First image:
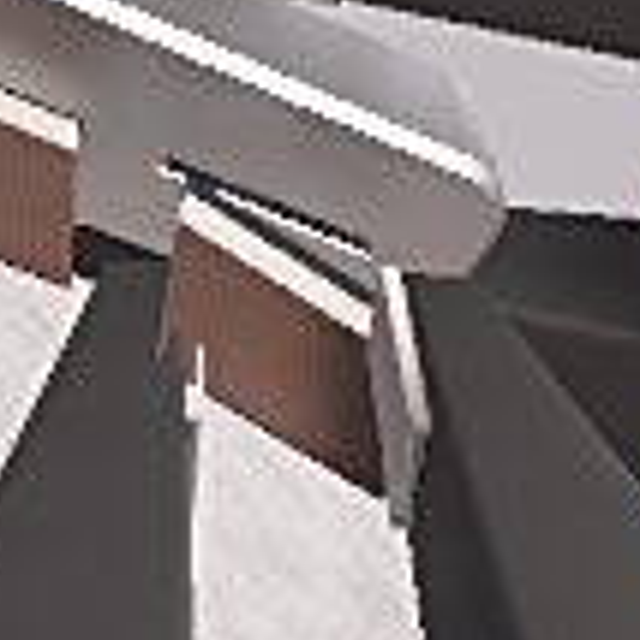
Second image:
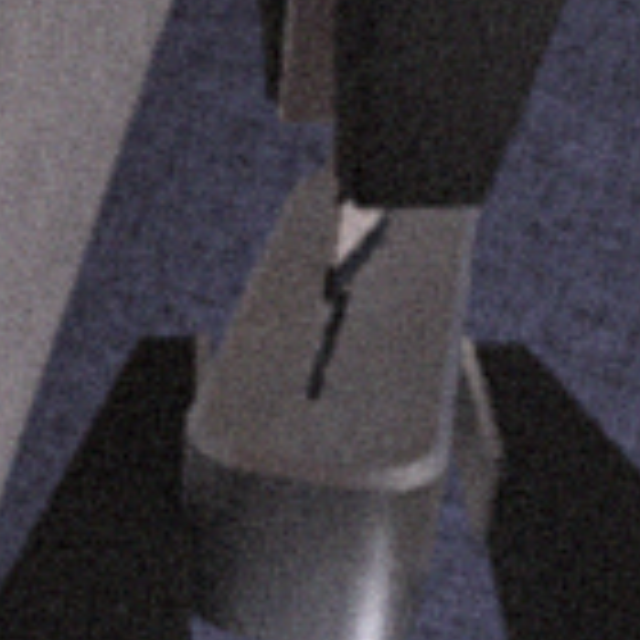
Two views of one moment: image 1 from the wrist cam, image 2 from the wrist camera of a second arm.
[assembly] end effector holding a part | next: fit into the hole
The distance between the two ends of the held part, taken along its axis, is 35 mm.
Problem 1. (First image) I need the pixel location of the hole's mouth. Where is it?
[269, 207]
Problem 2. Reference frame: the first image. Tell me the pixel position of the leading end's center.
[284, 240]
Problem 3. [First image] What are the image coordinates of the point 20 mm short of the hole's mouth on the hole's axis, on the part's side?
[282, 308]
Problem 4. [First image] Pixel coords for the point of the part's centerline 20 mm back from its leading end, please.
[276, 340]
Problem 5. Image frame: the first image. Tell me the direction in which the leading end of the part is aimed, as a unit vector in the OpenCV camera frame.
[0.15, -0.55, 0.82]
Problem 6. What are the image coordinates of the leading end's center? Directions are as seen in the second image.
[356, 267]
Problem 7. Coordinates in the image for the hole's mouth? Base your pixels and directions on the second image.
[328, 341]
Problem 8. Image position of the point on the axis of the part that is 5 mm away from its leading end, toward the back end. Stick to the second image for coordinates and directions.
[362, 223]
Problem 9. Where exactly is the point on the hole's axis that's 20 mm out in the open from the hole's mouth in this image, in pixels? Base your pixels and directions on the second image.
[347, 177]
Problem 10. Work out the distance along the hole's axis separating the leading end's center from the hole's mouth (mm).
10
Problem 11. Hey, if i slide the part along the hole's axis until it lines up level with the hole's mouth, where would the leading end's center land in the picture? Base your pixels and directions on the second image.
[347, 343]
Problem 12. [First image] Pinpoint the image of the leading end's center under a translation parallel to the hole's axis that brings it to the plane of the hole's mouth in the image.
[278, 193]
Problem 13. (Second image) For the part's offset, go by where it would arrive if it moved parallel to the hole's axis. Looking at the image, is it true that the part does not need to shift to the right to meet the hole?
Yes
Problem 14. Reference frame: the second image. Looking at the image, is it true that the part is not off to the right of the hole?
No
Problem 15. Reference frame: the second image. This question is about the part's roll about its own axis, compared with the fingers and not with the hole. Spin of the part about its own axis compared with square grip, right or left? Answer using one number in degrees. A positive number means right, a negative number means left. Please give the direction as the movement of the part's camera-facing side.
-31
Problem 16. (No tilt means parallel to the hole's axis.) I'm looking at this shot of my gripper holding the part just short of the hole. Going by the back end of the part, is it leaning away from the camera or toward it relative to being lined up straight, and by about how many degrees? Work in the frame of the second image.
Away from the camera, 7°
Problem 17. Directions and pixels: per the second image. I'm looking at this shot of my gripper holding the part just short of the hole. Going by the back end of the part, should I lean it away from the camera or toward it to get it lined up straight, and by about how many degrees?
Toward the camera, 7°
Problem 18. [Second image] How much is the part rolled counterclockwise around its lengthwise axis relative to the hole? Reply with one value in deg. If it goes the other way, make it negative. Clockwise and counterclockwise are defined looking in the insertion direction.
-7
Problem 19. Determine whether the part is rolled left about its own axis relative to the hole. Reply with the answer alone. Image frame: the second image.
Yes
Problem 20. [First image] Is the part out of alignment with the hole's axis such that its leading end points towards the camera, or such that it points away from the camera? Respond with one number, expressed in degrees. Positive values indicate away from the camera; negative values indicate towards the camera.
4
